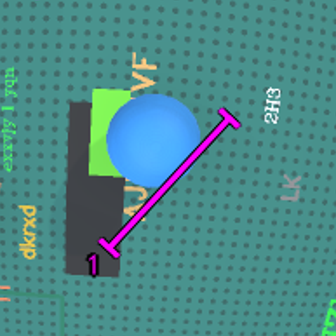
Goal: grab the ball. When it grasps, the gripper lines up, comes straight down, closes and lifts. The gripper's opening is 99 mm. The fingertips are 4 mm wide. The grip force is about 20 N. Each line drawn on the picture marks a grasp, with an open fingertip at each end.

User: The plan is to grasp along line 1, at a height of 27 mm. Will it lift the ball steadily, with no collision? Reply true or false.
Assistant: false
